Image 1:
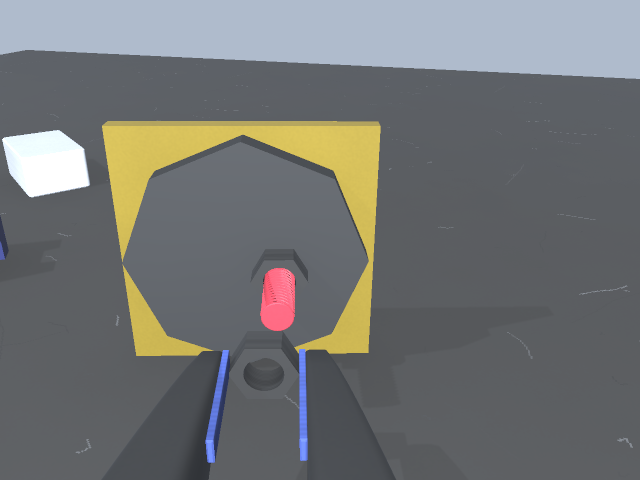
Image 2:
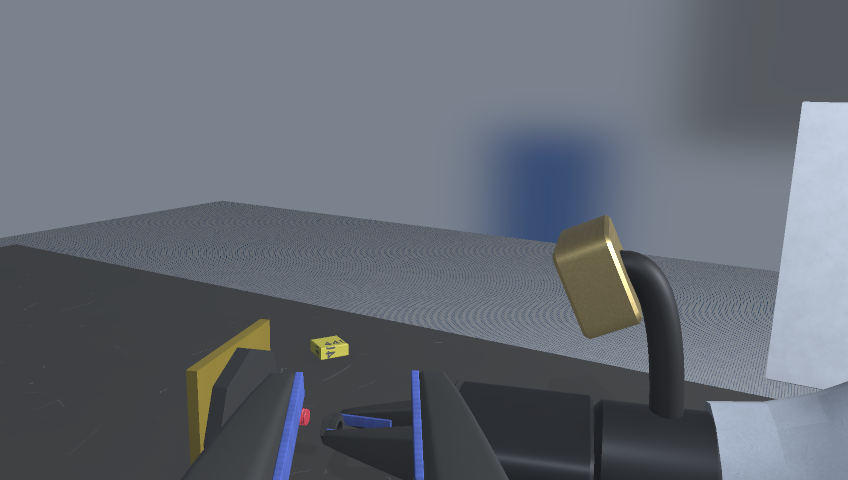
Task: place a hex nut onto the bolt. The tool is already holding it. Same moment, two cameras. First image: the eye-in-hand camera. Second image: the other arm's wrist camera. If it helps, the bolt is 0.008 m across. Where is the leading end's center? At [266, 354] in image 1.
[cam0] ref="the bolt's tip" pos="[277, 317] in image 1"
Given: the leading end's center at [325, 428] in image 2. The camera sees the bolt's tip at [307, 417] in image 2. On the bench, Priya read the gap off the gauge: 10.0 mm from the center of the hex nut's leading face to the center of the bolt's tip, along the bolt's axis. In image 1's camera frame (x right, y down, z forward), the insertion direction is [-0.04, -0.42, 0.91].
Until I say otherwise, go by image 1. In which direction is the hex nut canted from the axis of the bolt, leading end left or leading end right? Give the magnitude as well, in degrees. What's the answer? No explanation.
right, 1°
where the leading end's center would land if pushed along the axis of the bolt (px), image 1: [268, 329]
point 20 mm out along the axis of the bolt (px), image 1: [274, 371]
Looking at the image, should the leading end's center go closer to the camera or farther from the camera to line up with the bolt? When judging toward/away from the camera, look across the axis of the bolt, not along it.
closer
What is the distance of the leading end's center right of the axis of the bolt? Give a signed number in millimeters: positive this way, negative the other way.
-2
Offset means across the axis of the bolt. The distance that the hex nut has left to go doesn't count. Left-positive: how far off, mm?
2 mm
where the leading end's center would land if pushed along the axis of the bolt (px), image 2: [305, 425]
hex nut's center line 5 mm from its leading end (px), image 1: [264, 369]
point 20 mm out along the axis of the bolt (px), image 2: [347, 422]
